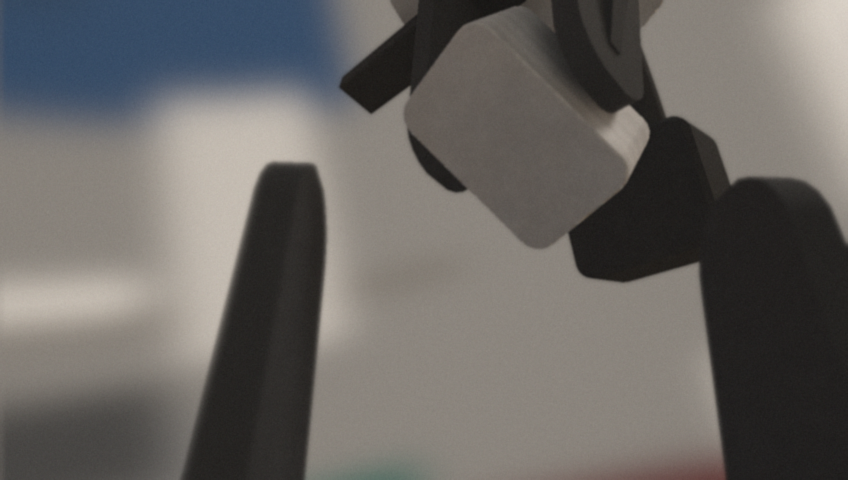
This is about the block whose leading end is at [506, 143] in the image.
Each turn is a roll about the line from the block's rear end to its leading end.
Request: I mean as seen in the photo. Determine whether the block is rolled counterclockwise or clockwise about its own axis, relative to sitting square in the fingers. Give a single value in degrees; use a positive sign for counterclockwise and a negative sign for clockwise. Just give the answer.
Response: 16
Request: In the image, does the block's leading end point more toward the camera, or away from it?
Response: Toward
